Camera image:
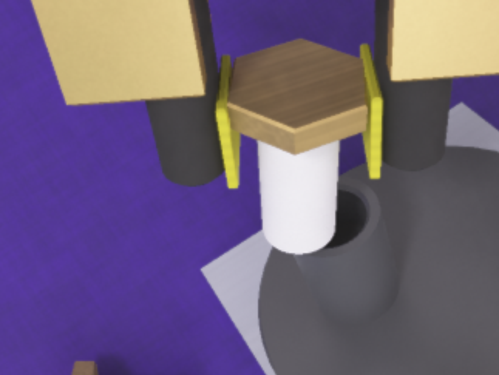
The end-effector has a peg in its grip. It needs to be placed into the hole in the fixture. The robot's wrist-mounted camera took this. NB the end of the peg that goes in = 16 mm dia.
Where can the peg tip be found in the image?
(298, 226)

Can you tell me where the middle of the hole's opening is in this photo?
(330, 215)

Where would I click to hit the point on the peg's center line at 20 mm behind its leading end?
(298, 159)

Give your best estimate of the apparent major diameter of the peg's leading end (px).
72 px

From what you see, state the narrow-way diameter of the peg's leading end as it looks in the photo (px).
53 px

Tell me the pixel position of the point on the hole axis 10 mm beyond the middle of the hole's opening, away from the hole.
(320, 188)

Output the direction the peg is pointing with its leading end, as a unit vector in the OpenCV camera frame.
[0.02, 0.68, 0.74]

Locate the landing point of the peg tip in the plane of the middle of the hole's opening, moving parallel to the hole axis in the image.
(304, 240)

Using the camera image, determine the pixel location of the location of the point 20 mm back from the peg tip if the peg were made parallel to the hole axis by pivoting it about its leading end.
(273, 168)

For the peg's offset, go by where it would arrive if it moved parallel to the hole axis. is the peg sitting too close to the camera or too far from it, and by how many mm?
too close to the camera, 4.0 mm

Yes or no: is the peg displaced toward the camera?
Yes

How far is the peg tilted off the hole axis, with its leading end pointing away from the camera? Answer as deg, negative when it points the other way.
-1

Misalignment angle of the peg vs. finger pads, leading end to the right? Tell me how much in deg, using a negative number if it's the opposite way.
-3

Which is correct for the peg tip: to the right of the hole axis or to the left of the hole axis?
left

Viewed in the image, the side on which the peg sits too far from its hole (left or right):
Left

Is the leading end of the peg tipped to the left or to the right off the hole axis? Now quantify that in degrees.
left, 15 degrees

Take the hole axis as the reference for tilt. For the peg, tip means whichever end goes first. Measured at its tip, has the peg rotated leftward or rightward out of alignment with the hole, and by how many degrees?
Leftward, 15°

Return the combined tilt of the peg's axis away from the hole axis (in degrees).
15 degrees
